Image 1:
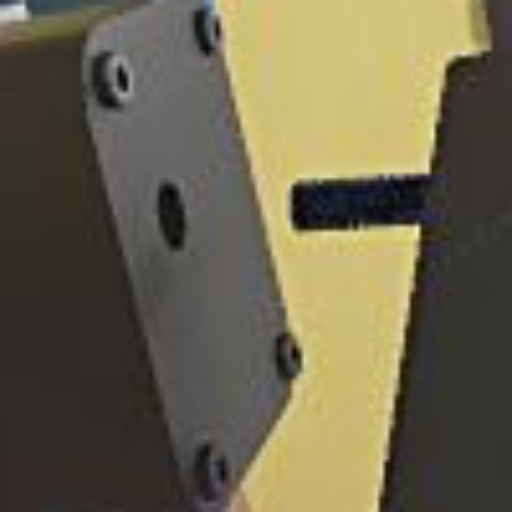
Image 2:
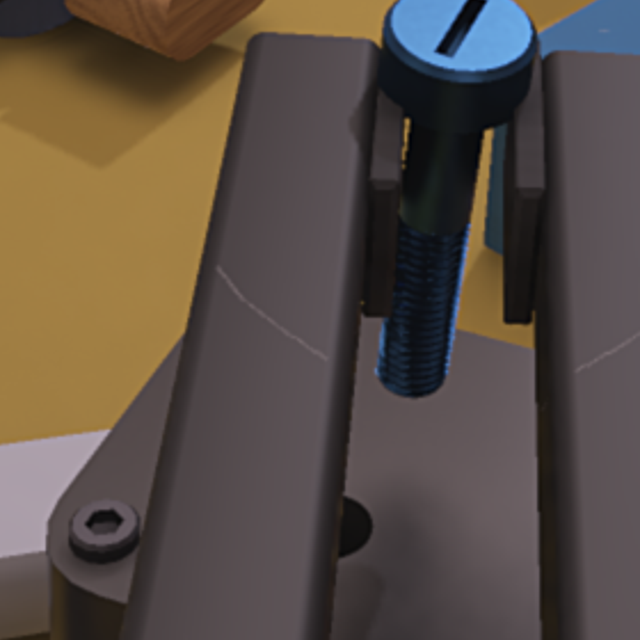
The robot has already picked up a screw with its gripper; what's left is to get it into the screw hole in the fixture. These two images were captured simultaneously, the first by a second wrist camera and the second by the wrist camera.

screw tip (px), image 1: [297, 206]
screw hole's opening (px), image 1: [171, 215]
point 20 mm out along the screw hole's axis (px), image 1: [358, 182]
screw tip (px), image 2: [411, 373]
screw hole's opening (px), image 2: [327, 526]
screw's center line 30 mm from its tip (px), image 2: [451, 98]
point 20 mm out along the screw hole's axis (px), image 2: [336, 336]
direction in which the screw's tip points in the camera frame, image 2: [-0.15, 0.81, 0.57]
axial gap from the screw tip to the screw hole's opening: 0.0105 m
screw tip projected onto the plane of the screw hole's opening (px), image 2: [405, 468]
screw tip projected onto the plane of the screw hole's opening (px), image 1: [205, 223]
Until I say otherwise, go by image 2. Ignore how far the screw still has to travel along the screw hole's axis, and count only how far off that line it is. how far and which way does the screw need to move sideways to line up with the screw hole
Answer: 6.2 mm left
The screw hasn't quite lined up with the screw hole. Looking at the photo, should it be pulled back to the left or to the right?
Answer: It should be pulled back to the left.
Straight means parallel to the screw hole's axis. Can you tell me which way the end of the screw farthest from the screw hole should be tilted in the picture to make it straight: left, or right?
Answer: Left
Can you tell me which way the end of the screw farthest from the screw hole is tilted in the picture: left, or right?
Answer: Right
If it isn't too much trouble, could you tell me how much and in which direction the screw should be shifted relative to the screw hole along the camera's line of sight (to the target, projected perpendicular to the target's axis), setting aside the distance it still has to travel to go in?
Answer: 7.0 mm toward the camera
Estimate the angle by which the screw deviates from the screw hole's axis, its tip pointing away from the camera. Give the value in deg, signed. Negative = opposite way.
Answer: +7.1
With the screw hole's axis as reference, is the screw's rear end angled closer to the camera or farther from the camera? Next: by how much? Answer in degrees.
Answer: closer, 7.1°
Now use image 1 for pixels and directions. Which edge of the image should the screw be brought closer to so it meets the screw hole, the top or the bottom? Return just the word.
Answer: top
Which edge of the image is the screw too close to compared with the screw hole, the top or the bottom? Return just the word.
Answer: bottom
